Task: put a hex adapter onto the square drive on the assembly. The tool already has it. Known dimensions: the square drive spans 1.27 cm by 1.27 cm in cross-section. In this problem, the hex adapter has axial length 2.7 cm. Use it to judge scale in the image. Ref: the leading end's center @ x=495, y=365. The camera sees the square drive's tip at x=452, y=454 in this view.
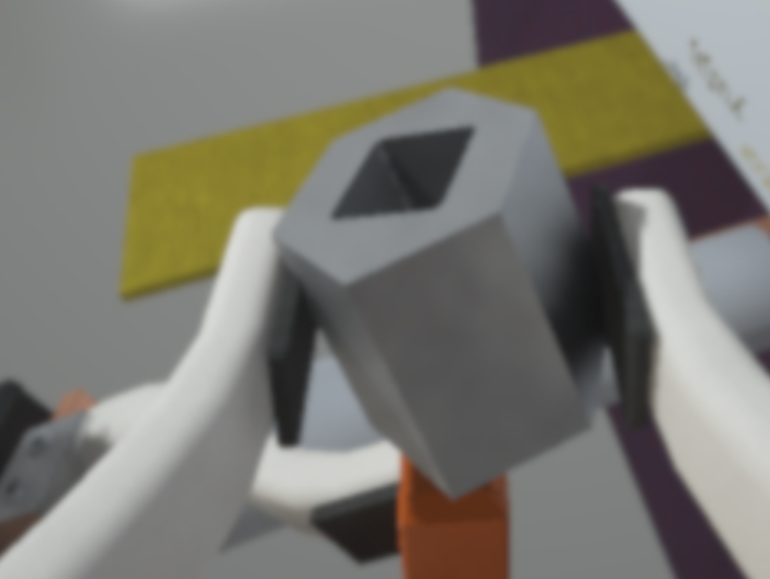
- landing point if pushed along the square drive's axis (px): x=496, y=447

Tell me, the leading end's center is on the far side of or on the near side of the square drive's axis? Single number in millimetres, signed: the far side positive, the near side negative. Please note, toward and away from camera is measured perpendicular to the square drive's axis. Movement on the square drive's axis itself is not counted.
0.6

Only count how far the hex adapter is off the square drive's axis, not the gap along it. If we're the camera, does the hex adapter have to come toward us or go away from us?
toward us

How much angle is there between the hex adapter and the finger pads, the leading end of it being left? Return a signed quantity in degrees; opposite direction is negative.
-19.2
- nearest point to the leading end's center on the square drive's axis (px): x=449, y=372

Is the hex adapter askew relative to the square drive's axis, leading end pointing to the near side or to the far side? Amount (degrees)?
near side, 5.8 degrees

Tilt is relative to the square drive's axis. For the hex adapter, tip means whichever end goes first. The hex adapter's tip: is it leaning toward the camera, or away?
toward

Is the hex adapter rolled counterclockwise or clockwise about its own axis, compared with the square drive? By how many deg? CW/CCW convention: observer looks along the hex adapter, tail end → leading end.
clockwise, 19.2 degrees
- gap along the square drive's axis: 13.4 mm
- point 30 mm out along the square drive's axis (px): x=444, y=259

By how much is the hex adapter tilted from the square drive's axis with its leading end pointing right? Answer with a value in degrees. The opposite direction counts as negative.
19.3

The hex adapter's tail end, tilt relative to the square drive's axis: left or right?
left

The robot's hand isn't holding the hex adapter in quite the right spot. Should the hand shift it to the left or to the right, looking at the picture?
It should shift it to the left.

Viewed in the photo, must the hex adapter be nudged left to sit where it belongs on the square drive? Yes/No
Yes
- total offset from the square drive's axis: 5.2 mm
